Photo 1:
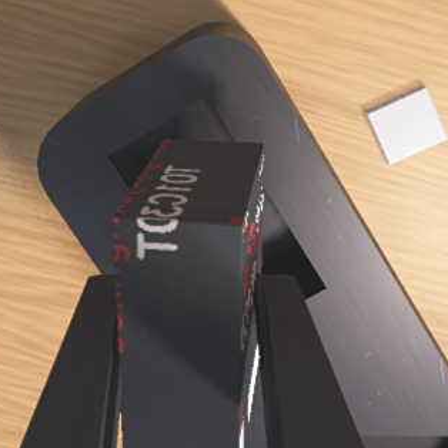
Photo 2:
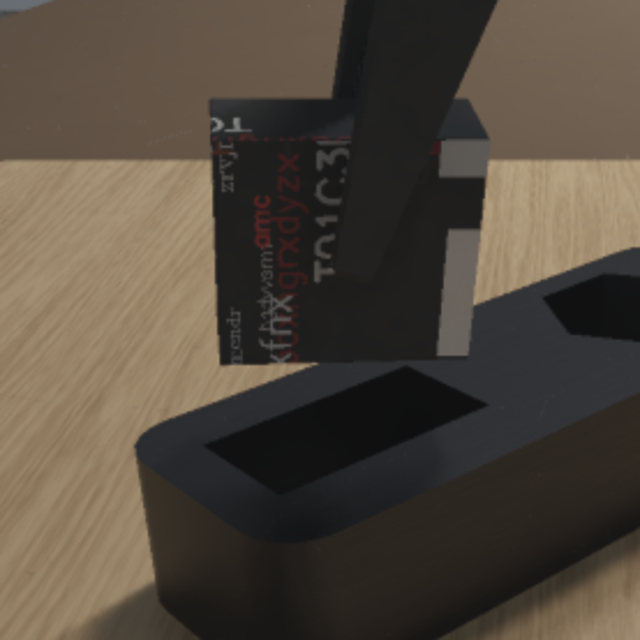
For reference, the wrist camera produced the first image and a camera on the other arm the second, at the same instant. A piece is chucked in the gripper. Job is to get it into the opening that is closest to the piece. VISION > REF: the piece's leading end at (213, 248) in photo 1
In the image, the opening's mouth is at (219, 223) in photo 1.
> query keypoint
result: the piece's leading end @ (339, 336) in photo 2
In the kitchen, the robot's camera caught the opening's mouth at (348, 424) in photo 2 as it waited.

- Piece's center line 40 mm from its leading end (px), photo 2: (346, 130)
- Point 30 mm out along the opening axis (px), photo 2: (341, 281)
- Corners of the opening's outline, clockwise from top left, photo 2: (201, 445), (406, 365), (490, 405), (279, 496)
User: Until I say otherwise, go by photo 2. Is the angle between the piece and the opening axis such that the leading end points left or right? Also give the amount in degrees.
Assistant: Left, 5°
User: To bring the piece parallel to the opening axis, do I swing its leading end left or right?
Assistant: Right
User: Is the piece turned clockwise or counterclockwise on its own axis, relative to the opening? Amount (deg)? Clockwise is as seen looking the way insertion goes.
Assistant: Clockwise, 32°
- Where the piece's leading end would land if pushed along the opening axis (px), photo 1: (215, 219)
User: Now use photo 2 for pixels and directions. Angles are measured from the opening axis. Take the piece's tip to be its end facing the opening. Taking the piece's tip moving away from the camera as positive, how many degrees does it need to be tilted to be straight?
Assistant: -6°
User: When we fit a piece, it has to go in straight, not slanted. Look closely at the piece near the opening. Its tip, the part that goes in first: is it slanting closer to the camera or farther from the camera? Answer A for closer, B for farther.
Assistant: B
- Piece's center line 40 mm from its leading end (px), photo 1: (180, 349)
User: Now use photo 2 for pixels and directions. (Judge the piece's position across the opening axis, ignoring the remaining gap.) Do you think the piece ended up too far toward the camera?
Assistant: Yes
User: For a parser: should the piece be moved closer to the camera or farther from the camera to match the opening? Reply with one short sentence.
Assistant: It should be moved farther from the camera.
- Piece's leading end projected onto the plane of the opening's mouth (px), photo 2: (344, 427)
